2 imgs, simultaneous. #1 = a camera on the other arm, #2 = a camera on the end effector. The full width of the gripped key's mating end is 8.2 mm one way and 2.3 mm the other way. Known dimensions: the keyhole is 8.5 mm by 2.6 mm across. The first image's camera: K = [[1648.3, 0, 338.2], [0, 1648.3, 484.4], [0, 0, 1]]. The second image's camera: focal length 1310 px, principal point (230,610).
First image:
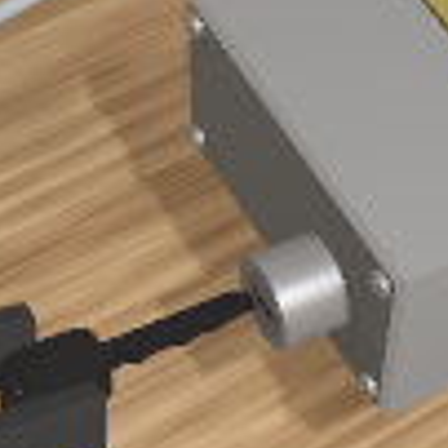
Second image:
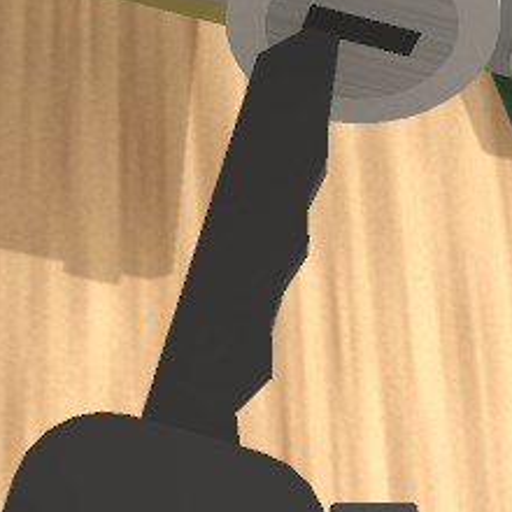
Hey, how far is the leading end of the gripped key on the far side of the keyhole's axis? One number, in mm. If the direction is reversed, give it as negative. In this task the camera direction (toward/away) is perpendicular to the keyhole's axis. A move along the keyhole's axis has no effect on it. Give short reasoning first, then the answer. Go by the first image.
The first image: tip at (253,300), keyhole at (262,304)
The second image: tip at (323,40), keyhole at (361,30)
Let g be the gap along the axis, d the offset away from the first image's camera, and s the offset downward in the first image
s ≈ -1.4 mm
In the first image it looks 1.3 mm out along the axis: 0.95 g + 0.3 d = 1.3
In the second image it looks -2.8 mm across the axis (right is positive): -0.79 d + 0.62 s = -2.8
Solving: g = 0.6 mm, d = 2.4 mm
Answer: 2.4
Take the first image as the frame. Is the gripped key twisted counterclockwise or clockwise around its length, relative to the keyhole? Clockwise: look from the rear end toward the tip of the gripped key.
Counterclockwise
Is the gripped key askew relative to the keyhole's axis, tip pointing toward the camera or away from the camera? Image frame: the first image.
Toward
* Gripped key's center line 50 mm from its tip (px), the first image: (21,393)
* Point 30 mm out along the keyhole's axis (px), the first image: (125,360)
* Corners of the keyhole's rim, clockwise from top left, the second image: (311,3), (422,32), (408,56), (300,29)
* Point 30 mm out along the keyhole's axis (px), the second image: (342,391)
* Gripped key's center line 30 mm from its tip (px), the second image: (204,416)
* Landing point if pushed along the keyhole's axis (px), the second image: (323,33)
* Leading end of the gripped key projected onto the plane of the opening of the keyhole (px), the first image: (256,299)
